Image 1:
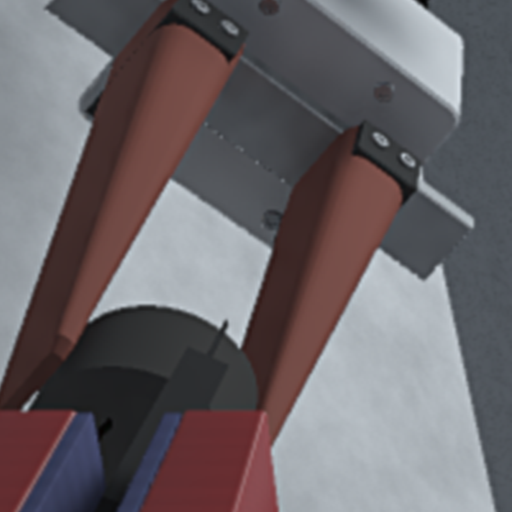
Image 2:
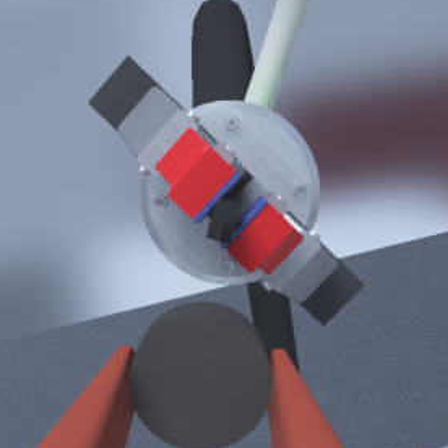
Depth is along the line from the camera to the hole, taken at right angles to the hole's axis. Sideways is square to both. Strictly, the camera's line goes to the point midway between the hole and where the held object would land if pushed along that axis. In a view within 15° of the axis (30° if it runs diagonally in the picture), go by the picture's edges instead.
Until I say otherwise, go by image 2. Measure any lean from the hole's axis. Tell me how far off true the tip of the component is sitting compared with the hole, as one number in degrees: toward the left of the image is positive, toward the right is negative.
3°
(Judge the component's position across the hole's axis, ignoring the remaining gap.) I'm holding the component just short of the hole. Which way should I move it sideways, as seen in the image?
Right.
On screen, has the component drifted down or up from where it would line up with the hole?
Up
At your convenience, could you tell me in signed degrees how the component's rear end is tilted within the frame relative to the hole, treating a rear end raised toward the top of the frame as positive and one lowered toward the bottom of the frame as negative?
+3°
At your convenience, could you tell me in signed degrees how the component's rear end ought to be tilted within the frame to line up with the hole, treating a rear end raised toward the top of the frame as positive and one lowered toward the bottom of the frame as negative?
-3°
